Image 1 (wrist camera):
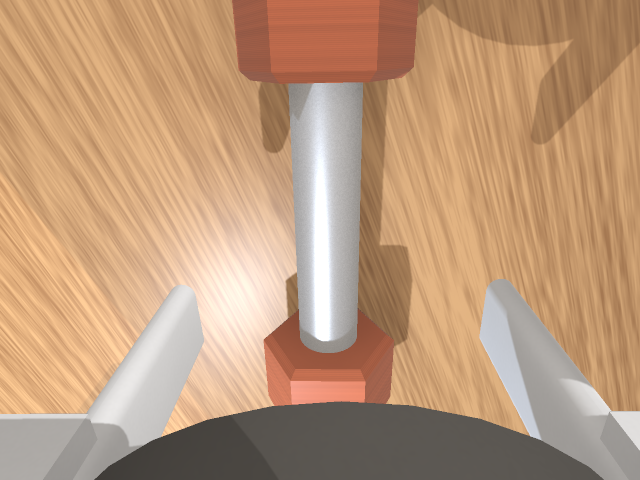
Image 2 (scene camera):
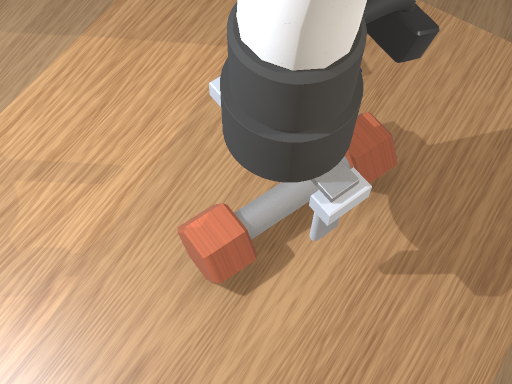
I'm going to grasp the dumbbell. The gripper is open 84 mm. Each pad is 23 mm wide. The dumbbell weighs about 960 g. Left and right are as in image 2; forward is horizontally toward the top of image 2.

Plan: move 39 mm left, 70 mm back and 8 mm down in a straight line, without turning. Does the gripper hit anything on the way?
No.
